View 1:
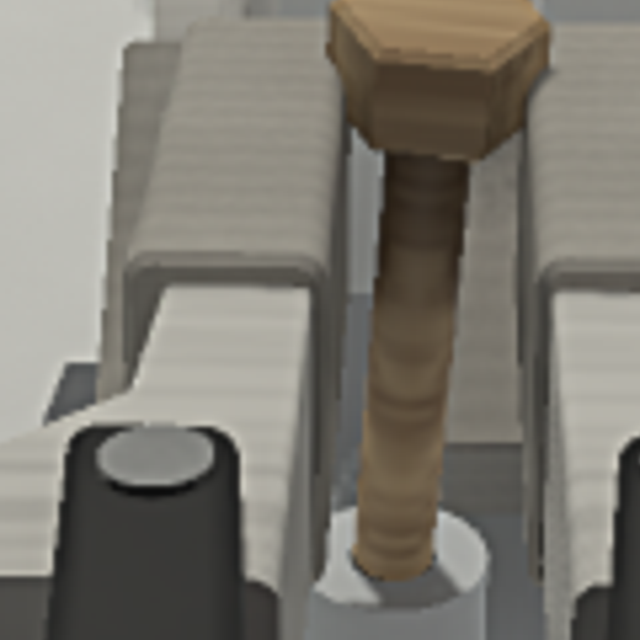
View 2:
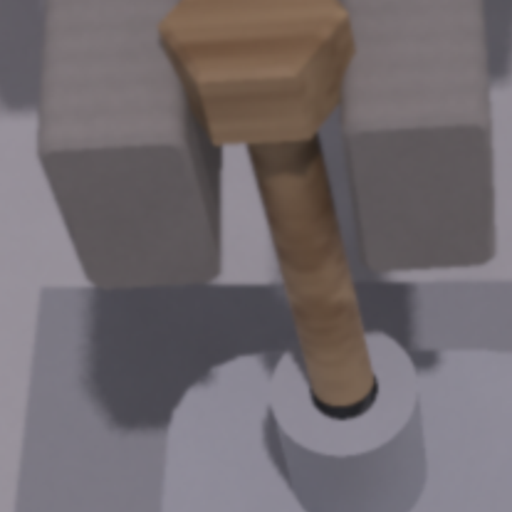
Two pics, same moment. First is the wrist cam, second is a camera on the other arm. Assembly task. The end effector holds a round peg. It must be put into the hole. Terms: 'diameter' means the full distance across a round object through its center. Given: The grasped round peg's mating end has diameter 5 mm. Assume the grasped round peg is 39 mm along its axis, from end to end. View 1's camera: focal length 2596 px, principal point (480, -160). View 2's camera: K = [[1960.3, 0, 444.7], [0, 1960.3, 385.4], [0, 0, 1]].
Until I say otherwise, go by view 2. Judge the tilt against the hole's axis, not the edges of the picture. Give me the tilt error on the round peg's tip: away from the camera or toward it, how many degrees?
Toward the camera, 9°

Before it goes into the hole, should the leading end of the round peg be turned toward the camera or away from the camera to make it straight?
away

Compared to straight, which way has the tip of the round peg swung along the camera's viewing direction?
Toward the camera

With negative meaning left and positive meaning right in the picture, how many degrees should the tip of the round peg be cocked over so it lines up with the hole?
-2°
